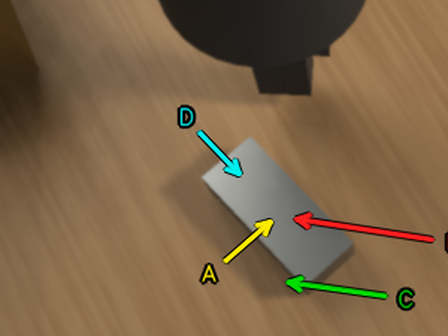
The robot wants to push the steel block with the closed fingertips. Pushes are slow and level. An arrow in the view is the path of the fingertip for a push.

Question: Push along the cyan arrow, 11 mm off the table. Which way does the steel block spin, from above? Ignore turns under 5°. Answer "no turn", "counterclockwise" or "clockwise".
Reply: no turn
